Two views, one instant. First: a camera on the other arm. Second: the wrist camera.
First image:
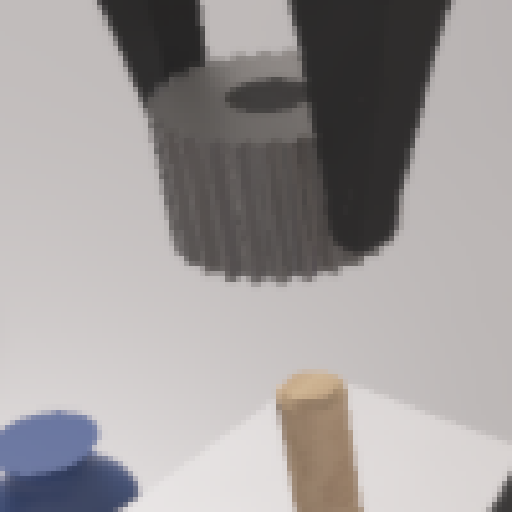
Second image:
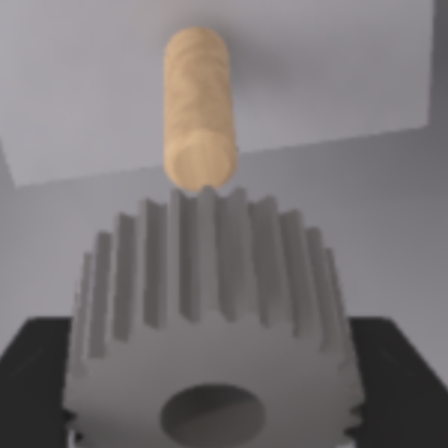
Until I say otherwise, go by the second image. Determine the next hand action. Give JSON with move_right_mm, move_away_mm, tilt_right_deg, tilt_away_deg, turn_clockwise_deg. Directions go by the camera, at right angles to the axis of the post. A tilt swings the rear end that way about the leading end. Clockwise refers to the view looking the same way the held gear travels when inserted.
{"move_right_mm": -0.1, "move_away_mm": 0.4, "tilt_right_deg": 0, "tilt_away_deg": 0, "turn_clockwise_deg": 0}
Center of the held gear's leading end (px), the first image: (288, 226)
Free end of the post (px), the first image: (310, 385)
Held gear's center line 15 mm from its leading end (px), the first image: (276, 142)
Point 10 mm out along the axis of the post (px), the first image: (303, 337)
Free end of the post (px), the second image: (201, 167)
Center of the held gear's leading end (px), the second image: (207, 292)
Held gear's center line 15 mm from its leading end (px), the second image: (210, 370)
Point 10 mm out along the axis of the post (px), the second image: (202, 203)
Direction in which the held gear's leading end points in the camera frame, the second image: [0.00, -0.72, 0.70]
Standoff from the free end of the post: 31.5 mm
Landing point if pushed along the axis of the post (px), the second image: (201, 165)
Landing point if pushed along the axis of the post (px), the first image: (311, 384)
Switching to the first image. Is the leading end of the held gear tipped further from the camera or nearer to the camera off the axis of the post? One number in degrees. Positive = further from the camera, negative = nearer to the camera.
0
